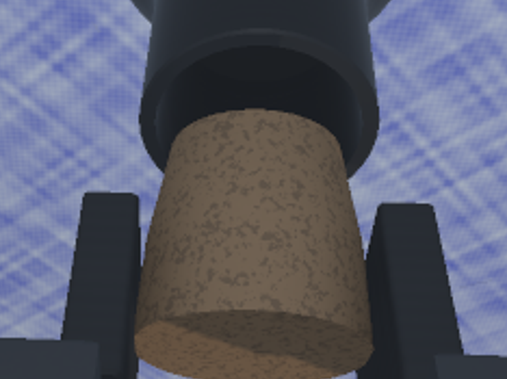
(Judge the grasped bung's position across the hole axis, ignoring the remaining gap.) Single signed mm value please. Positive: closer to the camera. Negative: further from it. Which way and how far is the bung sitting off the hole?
-1.5

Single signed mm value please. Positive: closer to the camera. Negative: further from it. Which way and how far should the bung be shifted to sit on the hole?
1.5

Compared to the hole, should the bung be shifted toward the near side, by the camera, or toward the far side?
Toward the near side, 1.5 mm.

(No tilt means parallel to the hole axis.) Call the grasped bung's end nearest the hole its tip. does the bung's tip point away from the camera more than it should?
no

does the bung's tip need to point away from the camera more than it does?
yes

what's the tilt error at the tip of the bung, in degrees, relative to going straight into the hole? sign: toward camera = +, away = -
+17°
